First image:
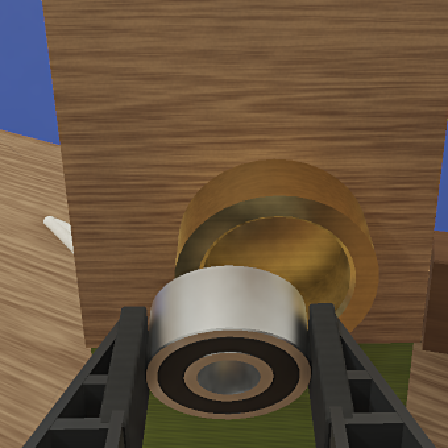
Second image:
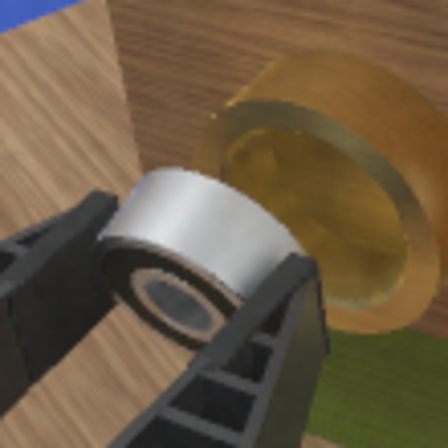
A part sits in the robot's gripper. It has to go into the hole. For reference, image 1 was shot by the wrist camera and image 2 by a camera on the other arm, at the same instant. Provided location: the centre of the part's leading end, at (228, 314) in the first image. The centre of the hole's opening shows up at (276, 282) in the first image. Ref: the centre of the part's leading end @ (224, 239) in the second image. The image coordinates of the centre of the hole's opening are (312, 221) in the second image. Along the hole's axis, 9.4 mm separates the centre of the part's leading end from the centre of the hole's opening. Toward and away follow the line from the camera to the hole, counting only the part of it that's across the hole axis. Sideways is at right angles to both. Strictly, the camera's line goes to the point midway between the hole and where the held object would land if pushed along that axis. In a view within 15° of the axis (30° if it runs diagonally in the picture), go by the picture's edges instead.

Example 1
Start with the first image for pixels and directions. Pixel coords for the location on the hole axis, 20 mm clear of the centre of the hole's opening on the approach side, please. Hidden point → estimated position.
(282, 349)
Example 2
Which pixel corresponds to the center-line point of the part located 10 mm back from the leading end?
(228, 357)
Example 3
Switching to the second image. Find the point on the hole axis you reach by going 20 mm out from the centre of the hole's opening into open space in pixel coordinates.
(244, 294)
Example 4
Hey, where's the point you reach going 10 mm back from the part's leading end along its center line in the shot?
(193, 285)
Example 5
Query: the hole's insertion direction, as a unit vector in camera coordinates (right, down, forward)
[0.54, -0.46, 0.71]
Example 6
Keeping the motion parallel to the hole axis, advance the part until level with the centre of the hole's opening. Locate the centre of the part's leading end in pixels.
(256, 207)
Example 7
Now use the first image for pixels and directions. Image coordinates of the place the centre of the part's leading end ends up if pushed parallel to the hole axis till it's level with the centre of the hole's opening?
(228, 285)
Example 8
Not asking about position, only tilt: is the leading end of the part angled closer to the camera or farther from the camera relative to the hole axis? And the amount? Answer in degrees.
Closer, 13 degrees
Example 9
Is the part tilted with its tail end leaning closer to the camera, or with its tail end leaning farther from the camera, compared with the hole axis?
Farther
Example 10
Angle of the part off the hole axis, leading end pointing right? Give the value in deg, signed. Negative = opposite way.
0
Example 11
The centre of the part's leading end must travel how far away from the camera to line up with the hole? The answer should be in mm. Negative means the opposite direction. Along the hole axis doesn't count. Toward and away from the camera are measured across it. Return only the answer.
0
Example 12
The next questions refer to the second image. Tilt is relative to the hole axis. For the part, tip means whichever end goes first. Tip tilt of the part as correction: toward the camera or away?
As correction, the tip should be tilted 10° away from the camera.
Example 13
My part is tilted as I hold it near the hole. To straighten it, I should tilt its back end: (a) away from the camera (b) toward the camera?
b
